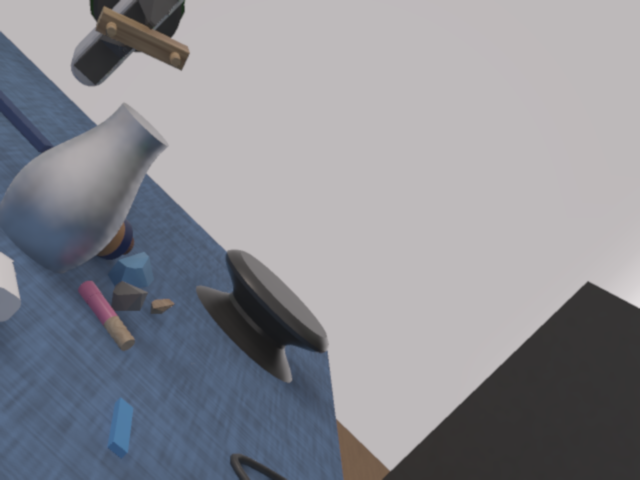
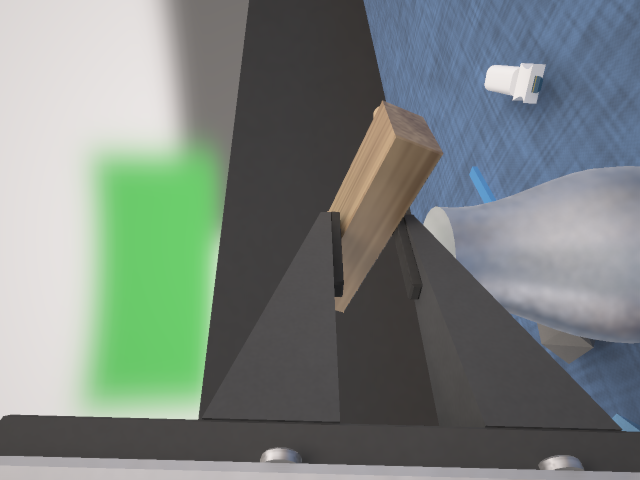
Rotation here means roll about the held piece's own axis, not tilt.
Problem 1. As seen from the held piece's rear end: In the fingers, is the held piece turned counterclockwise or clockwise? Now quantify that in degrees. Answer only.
19 deg clockwise
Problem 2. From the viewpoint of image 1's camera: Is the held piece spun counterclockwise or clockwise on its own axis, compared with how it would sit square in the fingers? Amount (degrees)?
19 deg counterclockwise
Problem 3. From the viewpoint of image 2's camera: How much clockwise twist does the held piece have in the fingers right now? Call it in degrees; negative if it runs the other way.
19
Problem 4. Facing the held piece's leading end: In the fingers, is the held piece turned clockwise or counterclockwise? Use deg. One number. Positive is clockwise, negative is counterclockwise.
-19
